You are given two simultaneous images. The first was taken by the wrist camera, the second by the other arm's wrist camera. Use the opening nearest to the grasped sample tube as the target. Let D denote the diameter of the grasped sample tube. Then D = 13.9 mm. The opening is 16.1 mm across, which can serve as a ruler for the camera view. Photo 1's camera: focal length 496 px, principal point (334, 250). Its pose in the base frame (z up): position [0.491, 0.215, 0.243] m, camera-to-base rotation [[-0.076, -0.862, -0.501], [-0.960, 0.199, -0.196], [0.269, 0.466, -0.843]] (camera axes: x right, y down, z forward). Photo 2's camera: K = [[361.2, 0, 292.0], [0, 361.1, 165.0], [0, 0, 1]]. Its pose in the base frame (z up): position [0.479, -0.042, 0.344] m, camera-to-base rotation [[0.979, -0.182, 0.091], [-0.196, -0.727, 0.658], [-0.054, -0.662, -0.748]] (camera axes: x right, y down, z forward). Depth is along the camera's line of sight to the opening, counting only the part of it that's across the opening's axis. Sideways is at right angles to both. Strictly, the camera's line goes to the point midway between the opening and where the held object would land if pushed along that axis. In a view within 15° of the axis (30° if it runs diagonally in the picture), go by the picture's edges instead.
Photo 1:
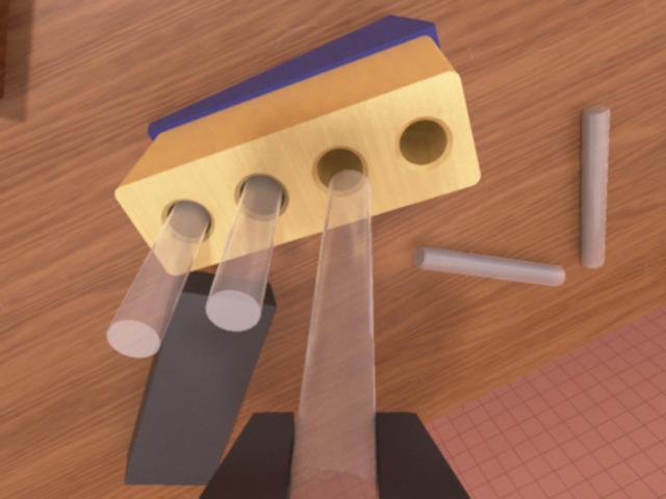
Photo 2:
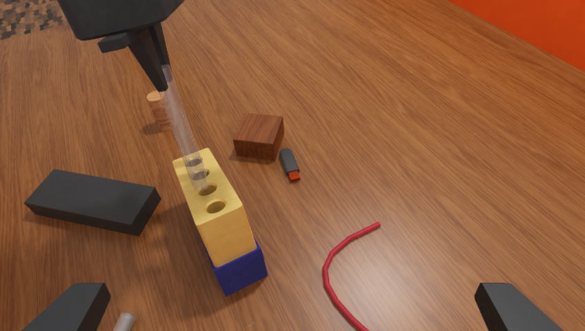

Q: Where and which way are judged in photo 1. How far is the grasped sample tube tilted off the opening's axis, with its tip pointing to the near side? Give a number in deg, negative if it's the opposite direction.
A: -2

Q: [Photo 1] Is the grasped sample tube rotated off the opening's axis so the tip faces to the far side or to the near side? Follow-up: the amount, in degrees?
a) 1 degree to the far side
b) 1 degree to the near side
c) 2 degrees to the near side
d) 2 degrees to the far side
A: d

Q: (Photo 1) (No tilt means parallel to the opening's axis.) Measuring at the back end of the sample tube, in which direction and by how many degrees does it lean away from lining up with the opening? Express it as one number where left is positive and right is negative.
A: +3°

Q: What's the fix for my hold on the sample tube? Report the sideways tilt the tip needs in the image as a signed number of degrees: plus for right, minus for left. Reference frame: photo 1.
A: -3°

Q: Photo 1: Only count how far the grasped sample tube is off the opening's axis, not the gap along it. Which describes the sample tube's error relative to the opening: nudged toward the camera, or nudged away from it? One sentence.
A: It's nudged away from the camera.

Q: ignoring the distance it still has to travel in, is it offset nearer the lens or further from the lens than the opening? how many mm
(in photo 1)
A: further from the lens, 3.3 mm
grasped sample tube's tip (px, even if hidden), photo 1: (349, 187)
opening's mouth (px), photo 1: (340, 172)
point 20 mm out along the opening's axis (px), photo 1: (340, 200)
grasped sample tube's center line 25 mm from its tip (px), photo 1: (347, 224)
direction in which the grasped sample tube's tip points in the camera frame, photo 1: [0.05, -0.54, 0.84]
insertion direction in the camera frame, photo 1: [0.00, -0.57, 0.82]
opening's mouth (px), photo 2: (207, 189)
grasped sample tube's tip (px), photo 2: (201, 187)
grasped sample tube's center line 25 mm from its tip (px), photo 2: (193, 163)
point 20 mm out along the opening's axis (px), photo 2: (200, 171)
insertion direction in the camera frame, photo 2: [0.18, 0.82, 0.54]
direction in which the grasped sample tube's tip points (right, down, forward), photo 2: [0.16, 0.85, 0.50]
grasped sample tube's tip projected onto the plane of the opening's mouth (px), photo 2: (203, 191)
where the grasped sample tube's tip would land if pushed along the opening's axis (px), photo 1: (349, 180)

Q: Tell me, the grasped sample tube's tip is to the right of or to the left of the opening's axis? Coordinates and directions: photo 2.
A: left

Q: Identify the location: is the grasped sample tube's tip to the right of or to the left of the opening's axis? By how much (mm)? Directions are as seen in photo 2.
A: left, 4.0 mm

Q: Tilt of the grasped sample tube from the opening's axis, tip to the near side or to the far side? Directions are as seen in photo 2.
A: near side
